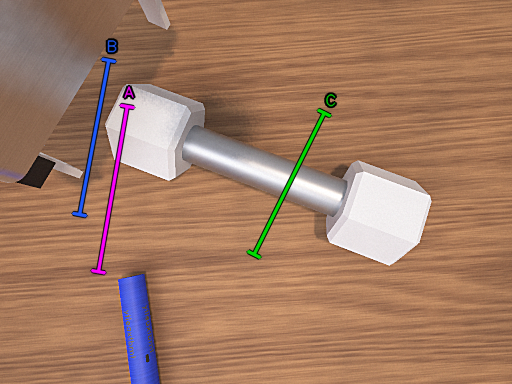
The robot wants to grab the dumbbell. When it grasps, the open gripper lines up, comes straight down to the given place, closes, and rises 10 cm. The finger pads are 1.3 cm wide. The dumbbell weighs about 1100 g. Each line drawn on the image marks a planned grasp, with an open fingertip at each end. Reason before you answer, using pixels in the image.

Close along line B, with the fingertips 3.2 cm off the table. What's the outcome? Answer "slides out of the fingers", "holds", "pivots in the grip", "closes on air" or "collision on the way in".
Open fingertips: [79, 214] and [108, 60]
Way in: clear.
Between the pads: nothing. They close 0.4 cm to the side of it.
Answer: closes on air
